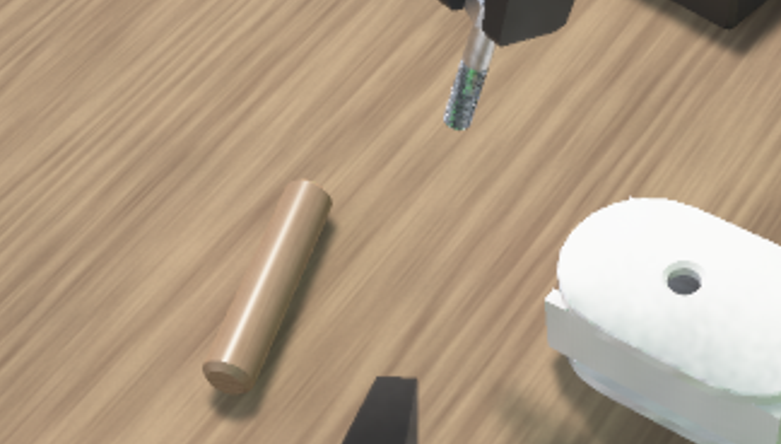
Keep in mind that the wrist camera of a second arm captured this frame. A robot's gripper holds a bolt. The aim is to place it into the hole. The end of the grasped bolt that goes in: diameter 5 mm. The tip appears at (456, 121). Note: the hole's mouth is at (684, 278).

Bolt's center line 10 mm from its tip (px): (469, 80)
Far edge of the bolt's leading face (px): (456, 111)
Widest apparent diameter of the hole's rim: 35 px
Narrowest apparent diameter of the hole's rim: 27 px
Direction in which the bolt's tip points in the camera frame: [-0.25, 0.56, 0.79]
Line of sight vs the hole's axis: 39°
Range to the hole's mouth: 25.2 cm
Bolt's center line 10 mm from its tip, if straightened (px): (450, 78)
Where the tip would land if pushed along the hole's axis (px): (470, 218)
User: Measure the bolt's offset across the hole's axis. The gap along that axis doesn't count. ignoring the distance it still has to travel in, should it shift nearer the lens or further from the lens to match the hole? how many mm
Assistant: nearer the lens, 17.2 mm
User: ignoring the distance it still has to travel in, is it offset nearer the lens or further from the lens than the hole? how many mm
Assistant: further from the lens, 17.2 mm
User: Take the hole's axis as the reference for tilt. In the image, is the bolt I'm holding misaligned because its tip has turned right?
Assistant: No
